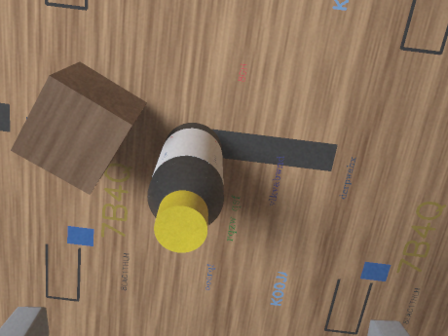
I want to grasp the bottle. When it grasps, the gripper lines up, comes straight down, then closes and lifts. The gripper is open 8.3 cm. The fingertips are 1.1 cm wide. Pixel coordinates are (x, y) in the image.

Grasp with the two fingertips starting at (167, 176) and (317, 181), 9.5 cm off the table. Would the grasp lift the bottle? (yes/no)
no
